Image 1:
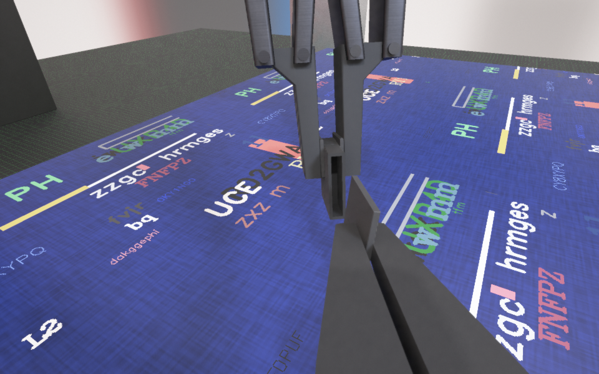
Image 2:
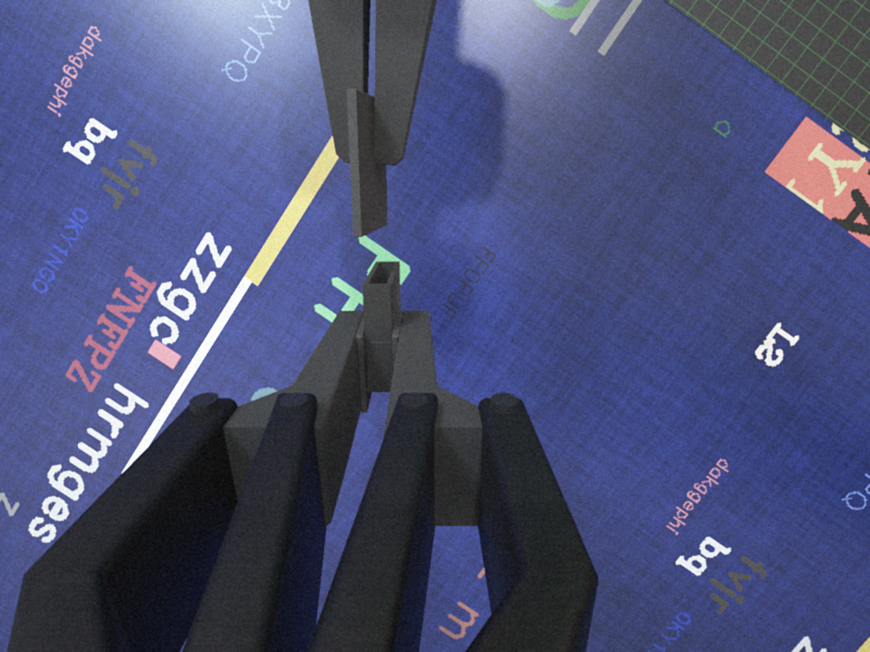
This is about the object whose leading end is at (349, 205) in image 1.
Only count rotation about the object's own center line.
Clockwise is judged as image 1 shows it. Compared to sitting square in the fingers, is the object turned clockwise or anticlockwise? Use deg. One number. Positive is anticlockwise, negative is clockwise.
-7

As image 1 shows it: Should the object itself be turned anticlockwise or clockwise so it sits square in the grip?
Anticlockwise

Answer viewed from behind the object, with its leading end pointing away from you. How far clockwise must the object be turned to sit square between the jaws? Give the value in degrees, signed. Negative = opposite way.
-7

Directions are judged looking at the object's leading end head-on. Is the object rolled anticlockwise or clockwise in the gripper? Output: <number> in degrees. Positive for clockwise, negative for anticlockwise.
-7
